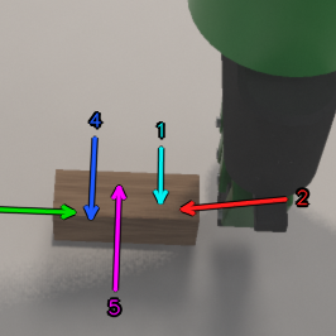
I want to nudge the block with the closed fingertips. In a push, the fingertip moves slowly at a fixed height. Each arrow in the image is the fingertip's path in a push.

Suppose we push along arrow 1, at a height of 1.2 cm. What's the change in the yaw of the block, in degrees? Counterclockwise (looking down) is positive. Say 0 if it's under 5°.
-28
